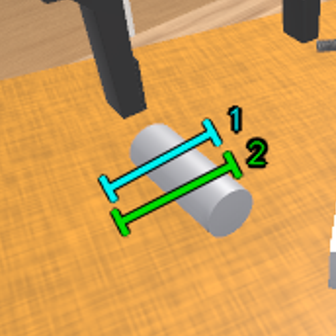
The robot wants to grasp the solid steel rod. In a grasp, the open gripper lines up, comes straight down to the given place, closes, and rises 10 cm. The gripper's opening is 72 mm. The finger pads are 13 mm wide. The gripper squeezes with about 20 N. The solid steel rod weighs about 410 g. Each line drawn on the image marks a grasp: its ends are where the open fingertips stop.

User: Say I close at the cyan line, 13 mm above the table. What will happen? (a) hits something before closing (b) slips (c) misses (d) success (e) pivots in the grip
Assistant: d
